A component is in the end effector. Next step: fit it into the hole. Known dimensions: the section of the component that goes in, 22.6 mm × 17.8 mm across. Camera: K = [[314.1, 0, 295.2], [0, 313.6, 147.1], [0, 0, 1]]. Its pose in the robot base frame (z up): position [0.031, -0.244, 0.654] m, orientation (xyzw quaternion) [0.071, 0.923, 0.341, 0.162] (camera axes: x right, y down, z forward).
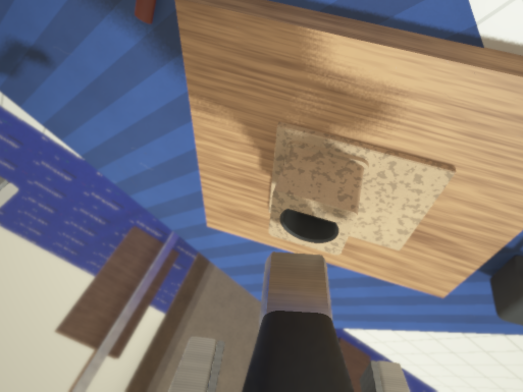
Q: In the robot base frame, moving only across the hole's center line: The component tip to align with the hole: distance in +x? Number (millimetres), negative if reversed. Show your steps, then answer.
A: Move right ≈ 0.8 mm, along [-0.93, 0.37, 0.00]
Move away from the camera ≈ 1.6 mm, along [0.37, 0.93, 0.00]
x: 0.8 × -0.93 + 1.6 × 0.37 = -0.2 mm
Answer: -0.2
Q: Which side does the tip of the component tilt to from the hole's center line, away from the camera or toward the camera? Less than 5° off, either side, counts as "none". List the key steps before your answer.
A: If it were straight, the component would be seen about 64° from end-on
It's seen about 49° from end-on
Its tail end leans 64 - 49 = 15° toward the camera, so its tip points away from the camera
Answer: Away
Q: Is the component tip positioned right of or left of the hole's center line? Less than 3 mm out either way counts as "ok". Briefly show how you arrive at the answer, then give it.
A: Tip at (295, 265), hole at (308, 225)
Gap along the axis ≈ 18.8 mm
Pushed straight in, it lands at (307, 223)
Its miss has a component of 2.0 px left
Scale that way ≈ 2.43 px/mm
Offset = 2.0 / 2.43 = 0.8 mm
Answer: ok
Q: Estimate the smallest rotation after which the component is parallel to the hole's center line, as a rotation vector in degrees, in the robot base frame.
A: [-10, 17, 0]
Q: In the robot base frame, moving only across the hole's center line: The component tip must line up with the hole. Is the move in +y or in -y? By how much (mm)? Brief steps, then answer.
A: Move right ≈ 0.8 mm, along [-0.93, 0.37, 0.00]
Move away from the camera ≈ 1.6 mm, along [0.37, 0.93, 0.00]
y: 0.8 × 0.37 + 1.6 × 0.93 = 1.8 mm
Answer: 1.8 mm +y
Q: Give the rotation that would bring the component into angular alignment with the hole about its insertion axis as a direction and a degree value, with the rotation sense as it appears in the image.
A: clockwise 3 deg
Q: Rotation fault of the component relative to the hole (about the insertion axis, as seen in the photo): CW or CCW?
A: CCW
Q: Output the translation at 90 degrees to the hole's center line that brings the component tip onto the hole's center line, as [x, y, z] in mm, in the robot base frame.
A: [-0.2, 1.8, 0.0]
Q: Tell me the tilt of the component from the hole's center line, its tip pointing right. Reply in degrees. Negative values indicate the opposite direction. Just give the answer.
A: -12
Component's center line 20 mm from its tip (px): (295, 316)
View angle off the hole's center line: 57°
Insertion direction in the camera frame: [0.25, -0.65, 0.71]
